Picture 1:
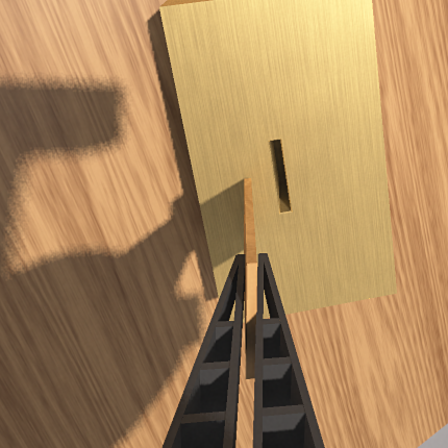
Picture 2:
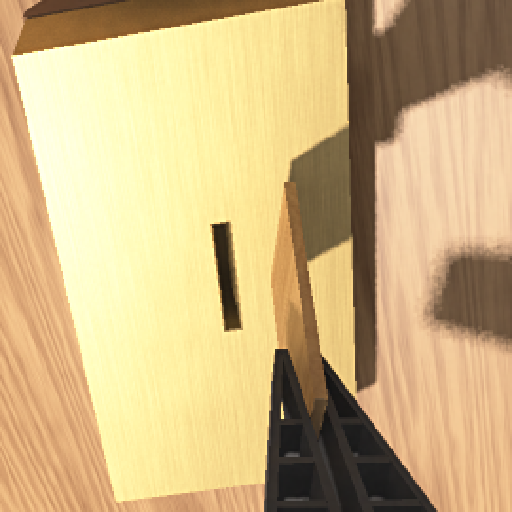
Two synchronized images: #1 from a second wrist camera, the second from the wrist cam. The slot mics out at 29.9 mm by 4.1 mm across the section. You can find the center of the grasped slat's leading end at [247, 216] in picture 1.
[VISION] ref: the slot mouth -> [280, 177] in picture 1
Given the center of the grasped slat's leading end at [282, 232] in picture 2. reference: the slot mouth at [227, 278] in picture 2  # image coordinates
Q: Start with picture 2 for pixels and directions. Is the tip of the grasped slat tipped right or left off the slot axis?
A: Right
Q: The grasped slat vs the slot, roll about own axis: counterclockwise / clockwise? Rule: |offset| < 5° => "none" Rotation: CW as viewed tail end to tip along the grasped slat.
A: Clockwise
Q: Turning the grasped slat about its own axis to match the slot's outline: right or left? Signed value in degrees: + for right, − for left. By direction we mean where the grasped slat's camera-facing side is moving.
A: -9
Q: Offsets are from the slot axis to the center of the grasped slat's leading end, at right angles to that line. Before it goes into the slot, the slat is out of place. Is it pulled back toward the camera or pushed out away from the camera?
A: Pulled back
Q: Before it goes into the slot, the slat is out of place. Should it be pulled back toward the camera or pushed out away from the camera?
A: Pushed out
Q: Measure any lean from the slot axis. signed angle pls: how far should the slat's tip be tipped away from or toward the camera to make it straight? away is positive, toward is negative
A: +11°
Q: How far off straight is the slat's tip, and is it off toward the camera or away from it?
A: 11°, toward the camera
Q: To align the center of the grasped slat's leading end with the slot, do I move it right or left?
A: Left
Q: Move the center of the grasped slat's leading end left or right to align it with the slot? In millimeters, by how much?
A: Left, 15.4 mm
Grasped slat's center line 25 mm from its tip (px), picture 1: [248, 246]
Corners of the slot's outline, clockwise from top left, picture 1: [269, 141], [280, 139], [291, 211], [280, 213]
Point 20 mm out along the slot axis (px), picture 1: [281, 207]
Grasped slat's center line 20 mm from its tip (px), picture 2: [289, 288]
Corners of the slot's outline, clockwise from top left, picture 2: [212, 225], [229, 222], [241, 328], [225, 330]
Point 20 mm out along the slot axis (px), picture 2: [236, 320]
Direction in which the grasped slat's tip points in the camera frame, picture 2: [0.05, -0.73, 0.68]
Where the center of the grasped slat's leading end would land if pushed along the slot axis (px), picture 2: [280, 226]
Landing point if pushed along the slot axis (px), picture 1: [247, 211]
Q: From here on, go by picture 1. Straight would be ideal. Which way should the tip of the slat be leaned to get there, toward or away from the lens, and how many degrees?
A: Toward the lens, 12°
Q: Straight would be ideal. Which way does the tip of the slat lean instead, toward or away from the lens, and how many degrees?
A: Away from the lens, 12°
